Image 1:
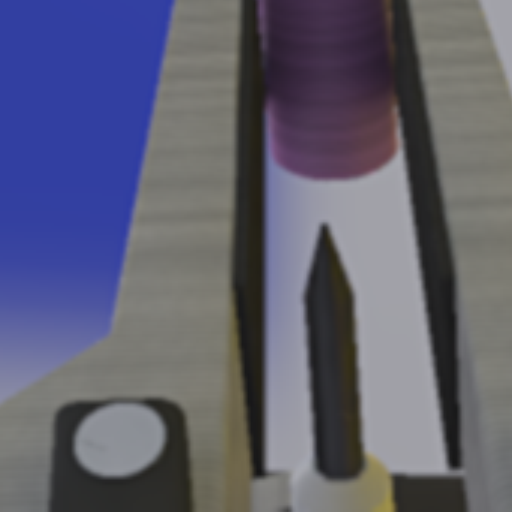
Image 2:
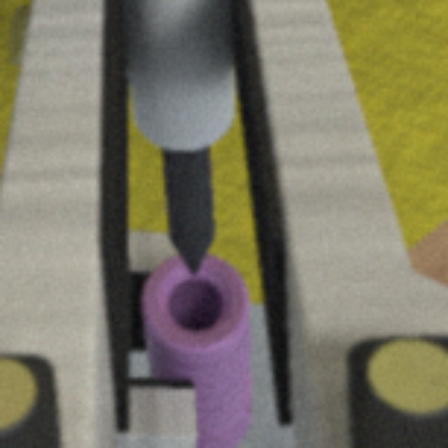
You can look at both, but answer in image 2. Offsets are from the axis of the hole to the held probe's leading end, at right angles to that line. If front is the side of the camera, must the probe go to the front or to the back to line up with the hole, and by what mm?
To the back, 1.4 mm.
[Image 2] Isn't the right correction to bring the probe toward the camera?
No
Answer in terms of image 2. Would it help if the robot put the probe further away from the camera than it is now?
Yes
